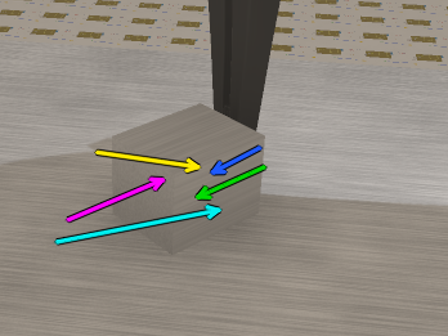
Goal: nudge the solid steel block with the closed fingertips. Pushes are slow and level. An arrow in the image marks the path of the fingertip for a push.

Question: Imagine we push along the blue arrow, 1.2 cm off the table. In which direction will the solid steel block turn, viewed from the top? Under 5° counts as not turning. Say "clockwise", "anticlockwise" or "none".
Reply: none
